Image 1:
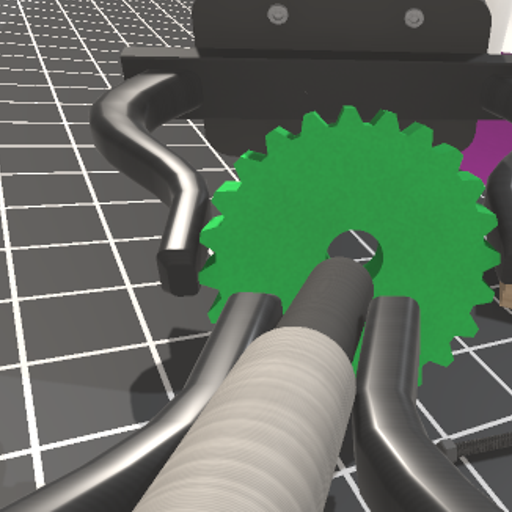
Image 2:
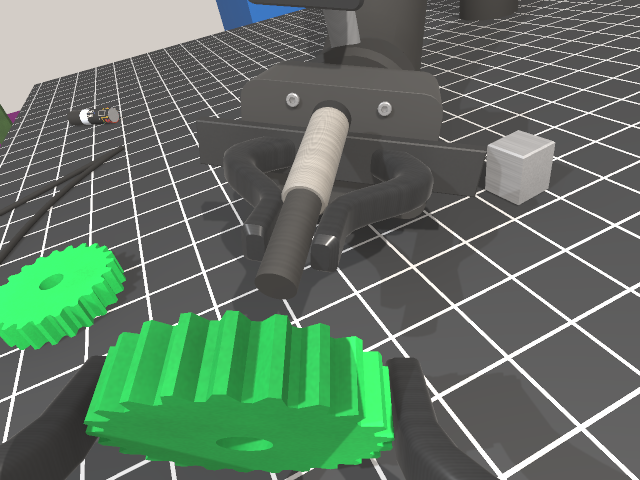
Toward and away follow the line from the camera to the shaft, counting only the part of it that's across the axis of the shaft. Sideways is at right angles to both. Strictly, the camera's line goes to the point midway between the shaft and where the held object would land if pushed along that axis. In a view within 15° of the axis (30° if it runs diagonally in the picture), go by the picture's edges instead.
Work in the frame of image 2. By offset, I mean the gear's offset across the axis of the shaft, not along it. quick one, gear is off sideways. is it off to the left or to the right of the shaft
to the right
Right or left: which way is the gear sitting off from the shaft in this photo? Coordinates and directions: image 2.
right
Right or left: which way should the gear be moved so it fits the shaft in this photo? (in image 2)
left
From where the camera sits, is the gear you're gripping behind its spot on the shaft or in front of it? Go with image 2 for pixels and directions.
Behind
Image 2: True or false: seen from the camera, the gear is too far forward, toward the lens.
False
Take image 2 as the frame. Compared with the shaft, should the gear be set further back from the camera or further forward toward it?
Further forward
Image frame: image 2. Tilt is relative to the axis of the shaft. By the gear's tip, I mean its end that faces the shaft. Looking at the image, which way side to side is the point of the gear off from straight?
Left
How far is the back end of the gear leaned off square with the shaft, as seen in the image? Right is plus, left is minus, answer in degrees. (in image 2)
11°
